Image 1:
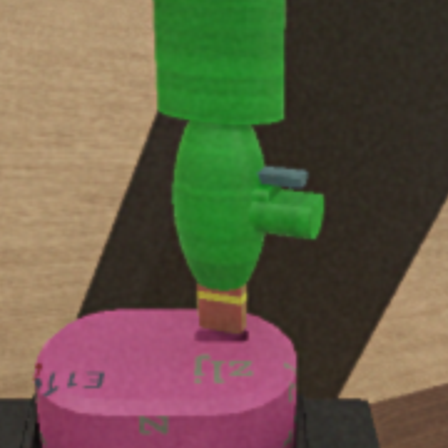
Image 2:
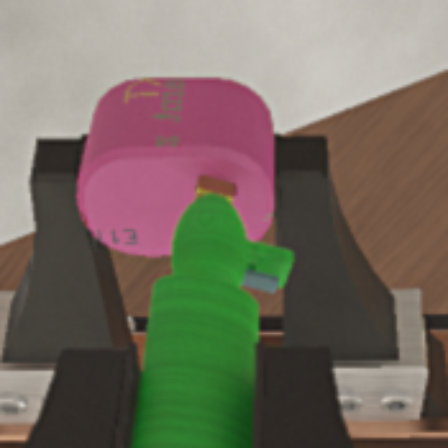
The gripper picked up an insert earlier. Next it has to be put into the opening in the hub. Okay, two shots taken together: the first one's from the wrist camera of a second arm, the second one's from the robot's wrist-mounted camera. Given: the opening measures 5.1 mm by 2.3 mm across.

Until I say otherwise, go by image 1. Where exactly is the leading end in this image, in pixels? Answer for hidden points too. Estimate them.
[222, 327]
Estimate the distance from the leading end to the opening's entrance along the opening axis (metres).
0.000 m
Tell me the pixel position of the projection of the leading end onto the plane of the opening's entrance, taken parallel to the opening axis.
[222, 329]
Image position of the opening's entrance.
[222, 335]
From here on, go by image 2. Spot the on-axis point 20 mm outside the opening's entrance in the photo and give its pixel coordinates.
[208, 304]
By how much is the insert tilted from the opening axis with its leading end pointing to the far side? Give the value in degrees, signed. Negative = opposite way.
3.5
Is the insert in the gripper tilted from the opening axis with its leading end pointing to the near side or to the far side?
Far side
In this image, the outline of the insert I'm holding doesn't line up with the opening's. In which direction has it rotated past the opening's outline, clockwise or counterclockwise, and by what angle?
Clockwise, 19.5°.
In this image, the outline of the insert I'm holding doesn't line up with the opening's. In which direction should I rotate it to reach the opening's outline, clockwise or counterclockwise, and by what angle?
Counterclockwise, 19.5°.
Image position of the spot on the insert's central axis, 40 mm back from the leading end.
[196, 428]
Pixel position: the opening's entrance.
[215, 189]
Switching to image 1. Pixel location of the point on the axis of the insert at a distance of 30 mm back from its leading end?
[217, 14]
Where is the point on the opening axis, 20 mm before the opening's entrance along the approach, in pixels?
[218, 140]
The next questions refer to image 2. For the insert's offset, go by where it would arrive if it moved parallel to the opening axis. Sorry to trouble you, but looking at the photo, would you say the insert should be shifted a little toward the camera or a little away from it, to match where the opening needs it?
away
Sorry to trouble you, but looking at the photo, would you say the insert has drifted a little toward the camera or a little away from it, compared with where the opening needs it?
toward
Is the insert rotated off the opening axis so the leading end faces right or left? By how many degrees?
Right, 0.3°
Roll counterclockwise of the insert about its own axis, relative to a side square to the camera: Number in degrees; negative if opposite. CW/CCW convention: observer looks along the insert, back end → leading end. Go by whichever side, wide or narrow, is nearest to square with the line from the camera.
-13.1
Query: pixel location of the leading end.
[215, 183]
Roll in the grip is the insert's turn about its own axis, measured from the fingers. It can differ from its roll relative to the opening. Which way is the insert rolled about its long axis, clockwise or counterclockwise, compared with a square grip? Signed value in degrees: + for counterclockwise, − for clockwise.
-19.5
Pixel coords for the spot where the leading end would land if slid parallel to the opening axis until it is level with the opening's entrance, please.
[215, 182]
